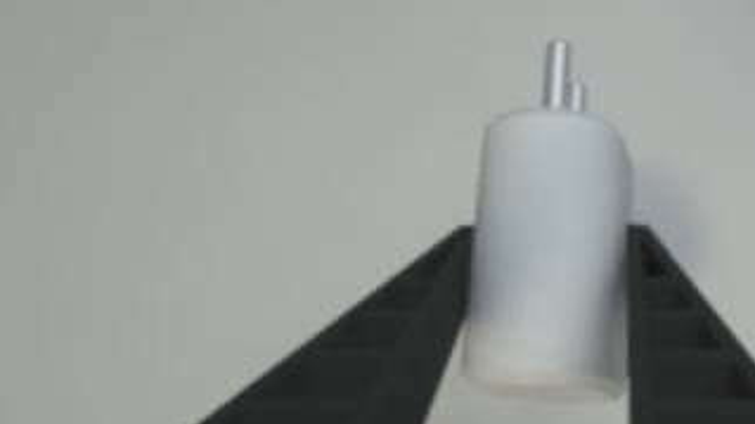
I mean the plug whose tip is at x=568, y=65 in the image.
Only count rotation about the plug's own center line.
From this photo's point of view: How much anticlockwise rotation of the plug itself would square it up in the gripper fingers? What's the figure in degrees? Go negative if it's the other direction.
-6
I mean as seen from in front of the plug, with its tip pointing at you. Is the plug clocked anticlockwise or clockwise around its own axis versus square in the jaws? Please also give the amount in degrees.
Clockwise, 6°
